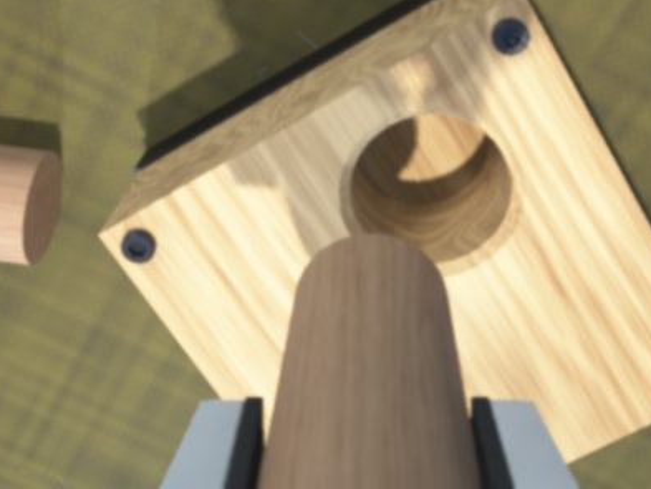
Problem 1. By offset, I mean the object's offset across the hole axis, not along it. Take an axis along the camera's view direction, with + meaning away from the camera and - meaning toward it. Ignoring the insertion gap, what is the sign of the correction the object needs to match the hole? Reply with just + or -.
-

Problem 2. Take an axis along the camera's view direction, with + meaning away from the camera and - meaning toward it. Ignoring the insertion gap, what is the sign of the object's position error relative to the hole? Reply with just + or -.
+

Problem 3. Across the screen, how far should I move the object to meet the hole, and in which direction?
13 mm to the right

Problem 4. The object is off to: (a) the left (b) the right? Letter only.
a

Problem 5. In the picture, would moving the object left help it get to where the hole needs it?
No

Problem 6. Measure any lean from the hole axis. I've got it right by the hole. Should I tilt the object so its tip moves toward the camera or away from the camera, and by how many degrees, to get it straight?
Tip toward the camera, 2°

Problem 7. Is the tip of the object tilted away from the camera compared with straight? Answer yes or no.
yes

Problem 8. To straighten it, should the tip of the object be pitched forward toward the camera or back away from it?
The tip should be pitched forward toward the camera.
